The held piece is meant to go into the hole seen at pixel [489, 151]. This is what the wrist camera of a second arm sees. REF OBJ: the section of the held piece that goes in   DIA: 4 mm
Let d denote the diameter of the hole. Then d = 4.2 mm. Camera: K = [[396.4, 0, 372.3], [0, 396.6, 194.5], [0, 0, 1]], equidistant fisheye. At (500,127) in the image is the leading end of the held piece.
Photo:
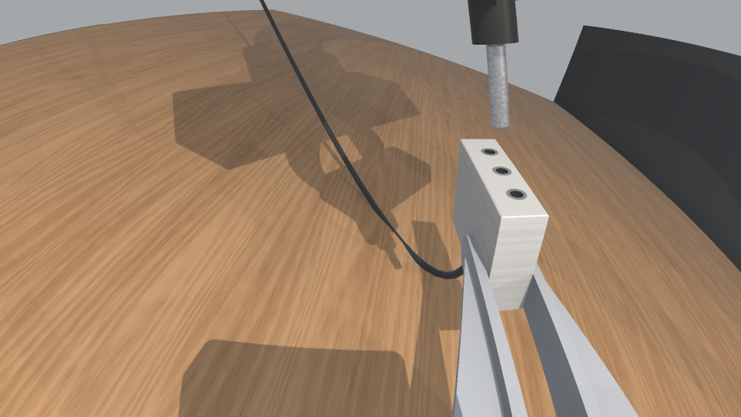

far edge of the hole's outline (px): (489,149)
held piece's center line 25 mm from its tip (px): (492,8)
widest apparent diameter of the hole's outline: 11 px
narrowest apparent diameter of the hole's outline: 5 px
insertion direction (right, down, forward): [0.02, 0.86, 0.51]
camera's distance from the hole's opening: 14.7 cm
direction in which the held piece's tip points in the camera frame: [0.14, 0.91, 0.40]
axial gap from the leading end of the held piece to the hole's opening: 29.2 mm
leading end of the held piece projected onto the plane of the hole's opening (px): (484,239)

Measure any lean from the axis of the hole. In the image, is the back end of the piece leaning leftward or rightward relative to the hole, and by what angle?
Leftward, 9°

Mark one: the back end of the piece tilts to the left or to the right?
left

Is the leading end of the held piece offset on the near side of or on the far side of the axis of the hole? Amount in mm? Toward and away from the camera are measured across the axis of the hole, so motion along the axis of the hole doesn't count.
near side, 54.3 mm

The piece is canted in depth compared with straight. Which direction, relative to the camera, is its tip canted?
Toward the camera

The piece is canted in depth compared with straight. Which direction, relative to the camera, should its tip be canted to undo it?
Away from the camera
